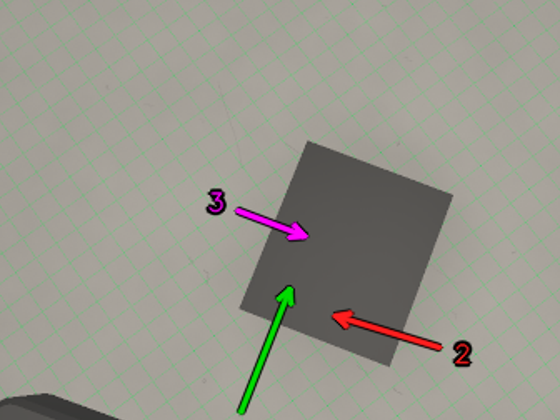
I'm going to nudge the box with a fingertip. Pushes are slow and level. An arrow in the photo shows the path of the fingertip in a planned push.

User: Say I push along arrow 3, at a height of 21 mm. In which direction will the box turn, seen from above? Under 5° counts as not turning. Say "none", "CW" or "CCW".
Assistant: none
